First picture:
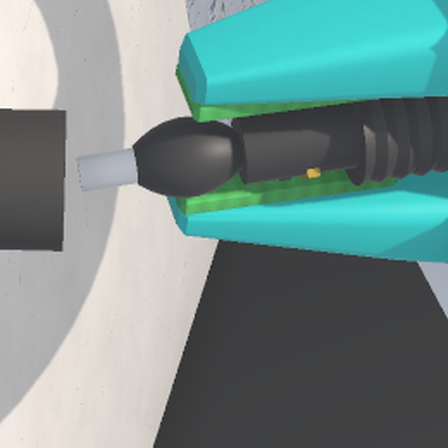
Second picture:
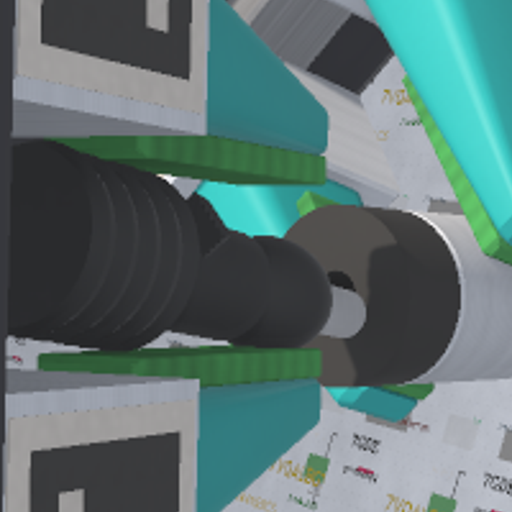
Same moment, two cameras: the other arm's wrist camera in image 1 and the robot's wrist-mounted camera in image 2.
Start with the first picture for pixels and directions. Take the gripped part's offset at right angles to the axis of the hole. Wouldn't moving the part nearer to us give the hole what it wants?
Yes
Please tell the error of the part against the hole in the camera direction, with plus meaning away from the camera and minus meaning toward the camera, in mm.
+3 mm
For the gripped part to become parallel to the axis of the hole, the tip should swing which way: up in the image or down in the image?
up
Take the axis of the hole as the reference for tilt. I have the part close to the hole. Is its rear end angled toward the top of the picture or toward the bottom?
Top
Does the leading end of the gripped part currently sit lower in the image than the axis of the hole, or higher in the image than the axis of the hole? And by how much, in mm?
higher, 1 mm
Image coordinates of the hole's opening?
(64, 180)
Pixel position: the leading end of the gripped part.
(79, 174)
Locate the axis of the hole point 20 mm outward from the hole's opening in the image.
(265, 185)
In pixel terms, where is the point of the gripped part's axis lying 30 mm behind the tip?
(372, 127)
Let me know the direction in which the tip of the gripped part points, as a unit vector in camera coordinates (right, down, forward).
[-0.99, 0.16, 0.07]
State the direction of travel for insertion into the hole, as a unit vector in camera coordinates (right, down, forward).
[-1.00, -0.02, 0.07]
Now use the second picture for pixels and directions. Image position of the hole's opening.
(335, 296)
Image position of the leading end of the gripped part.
(345, 314)
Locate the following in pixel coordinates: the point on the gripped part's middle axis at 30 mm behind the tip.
(97, 254)
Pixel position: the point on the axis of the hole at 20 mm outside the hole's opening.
(151, 292)
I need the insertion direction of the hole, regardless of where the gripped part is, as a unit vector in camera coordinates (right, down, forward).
[0.57, 0.00, 0.82]
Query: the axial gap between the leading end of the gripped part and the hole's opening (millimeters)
1 mm
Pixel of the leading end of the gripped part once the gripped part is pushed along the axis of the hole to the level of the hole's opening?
(357, 314)
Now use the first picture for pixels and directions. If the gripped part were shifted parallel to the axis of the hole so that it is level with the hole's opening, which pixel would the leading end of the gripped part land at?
(64, 174)
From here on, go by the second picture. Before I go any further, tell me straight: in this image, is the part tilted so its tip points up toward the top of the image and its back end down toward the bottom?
No
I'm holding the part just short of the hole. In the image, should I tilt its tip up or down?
Up
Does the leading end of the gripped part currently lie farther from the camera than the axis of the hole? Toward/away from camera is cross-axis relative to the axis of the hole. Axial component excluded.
no
